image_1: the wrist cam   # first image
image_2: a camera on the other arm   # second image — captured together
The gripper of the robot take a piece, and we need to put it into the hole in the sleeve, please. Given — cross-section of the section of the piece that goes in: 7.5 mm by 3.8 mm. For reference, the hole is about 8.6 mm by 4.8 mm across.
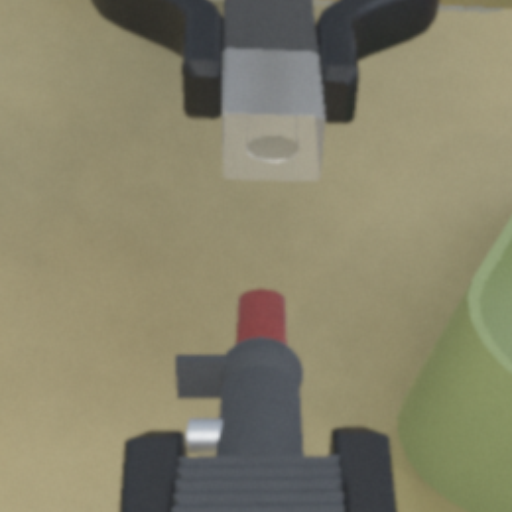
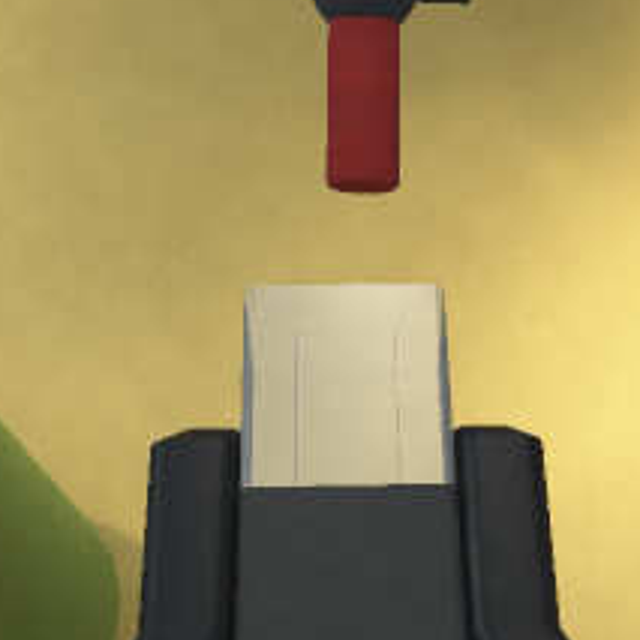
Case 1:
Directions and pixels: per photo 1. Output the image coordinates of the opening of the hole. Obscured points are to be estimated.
(273, 149)
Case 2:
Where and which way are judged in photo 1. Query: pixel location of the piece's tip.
(261, 298)
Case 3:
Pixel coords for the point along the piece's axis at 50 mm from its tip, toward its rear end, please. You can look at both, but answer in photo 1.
(259, 496)
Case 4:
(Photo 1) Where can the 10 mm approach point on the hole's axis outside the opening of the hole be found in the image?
(274, 187)
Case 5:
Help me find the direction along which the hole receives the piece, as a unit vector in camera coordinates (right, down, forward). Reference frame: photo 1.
[-0.07, -0.79, 0.61]
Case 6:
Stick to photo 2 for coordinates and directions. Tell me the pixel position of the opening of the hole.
(345, 330)
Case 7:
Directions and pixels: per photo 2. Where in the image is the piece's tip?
(362, 187)
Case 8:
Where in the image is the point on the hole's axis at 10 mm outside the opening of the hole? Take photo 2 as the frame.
(343, 241)
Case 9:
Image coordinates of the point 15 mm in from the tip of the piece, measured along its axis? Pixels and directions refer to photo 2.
(363, 53)
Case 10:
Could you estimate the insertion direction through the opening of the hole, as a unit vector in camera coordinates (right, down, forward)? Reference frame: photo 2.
[0.05, 0.86, -0.51]
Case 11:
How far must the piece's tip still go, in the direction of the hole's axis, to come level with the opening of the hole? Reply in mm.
25.3 mm
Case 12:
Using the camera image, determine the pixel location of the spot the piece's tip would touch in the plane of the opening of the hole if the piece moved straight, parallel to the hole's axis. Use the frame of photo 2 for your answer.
(368, 392)
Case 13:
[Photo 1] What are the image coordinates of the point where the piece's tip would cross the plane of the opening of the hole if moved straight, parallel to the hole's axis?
(259, 196)
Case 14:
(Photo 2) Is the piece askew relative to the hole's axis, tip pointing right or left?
Left
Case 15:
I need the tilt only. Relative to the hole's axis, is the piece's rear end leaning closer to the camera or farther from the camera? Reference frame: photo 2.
Closer
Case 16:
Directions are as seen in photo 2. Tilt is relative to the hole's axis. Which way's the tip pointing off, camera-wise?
Away from the camera.
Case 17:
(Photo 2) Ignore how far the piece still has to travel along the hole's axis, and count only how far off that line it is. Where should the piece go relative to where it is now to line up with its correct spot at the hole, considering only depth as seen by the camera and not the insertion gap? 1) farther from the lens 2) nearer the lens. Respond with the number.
2
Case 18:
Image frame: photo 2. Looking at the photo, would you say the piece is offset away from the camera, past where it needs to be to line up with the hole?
Yes
